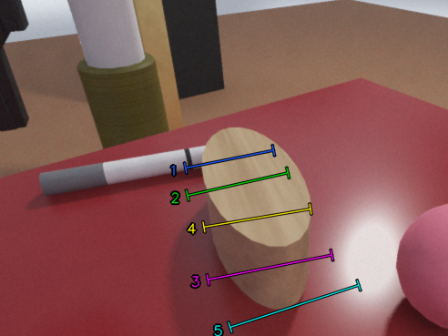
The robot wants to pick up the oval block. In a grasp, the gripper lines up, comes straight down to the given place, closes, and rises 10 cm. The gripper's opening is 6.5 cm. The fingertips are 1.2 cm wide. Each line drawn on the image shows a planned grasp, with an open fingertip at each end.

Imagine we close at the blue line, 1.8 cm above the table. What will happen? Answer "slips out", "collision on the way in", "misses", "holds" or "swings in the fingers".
slips out
